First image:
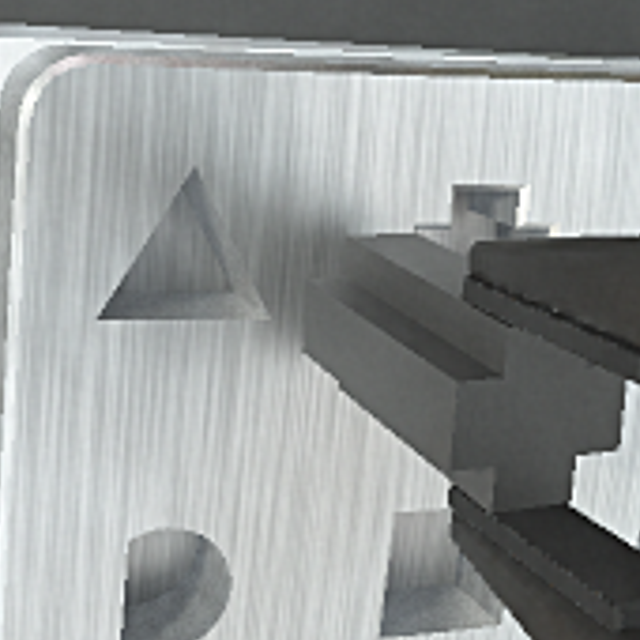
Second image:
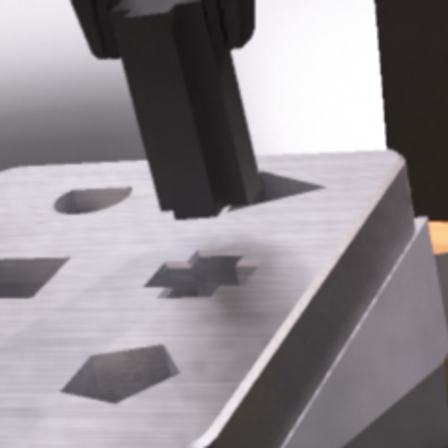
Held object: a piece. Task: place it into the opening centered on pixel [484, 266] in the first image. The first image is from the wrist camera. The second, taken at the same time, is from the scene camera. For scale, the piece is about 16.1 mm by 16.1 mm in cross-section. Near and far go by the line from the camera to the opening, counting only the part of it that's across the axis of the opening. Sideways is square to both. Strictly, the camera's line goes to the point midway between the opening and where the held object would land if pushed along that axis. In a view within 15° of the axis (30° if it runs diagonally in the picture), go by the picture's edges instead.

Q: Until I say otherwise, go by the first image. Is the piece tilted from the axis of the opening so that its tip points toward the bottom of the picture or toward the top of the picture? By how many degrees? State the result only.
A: 1° up
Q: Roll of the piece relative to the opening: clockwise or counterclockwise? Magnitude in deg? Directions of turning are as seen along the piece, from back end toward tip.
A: 2° counterclockwise
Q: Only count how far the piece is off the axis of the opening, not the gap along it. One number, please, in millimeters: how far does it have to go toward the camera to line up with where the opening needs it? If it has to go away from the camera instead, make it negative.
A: -13 mm
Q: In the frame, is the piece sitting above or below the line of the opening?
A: Below
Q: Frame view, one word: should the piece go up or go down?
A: up
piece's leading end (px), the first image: (377, 310)
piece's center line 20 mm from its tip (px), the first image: (462, 366)
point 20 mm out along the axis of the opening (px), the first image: (575, 306)
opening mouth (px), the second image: (203, 273)
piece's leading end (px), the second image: (211, 199)
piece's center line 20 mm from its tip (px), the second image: (184, 87)
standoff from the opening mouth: 7 mm
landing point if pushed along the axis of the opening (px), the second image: (219, 234)
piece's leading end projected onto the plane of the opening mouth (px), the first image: (353, 296)
